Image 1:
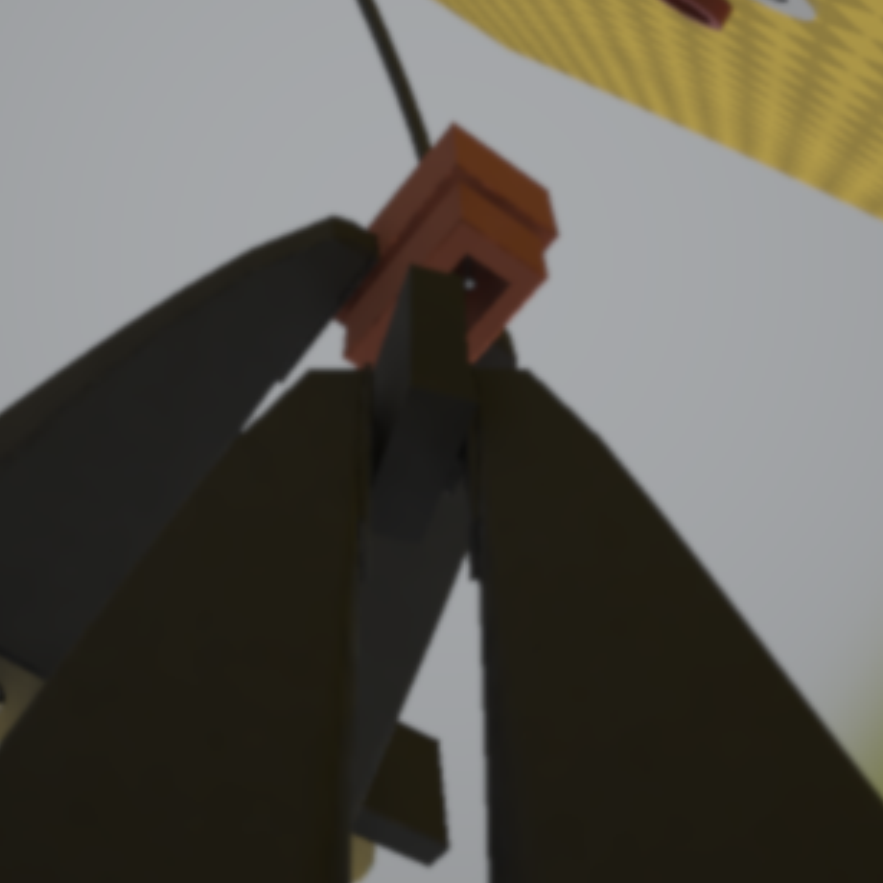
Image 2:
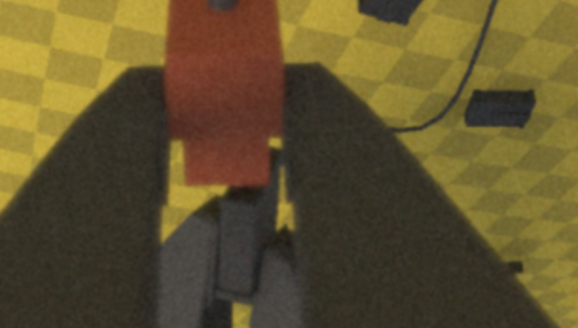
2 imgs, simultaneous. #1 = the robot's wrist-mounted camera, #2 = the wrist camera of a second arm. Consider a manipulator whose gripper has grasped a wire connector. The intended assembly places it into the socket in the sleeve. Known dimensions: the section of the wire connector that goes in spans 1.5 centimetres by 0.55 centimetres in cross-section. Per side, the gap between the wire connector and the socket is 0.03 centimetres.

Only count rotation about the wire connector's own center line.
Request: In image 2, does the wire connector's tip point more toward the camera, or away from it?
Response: Toward

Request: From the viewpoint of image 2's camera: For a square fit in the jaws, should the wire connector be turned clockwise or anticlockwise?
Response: Clockwise

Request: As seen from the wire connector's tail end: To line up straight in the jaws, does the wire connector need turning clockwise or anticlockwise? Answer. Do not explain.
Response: Anticlockwise

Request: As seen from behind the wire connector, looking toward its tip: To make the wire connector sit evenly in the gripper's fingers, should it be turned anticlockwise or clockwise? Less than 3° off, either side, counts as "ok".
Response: Anticlockwise

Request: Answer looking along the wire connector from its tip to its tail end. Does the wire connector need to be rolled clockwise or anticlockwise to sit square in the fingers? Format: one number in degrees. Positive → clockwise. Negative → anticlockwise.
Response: 17
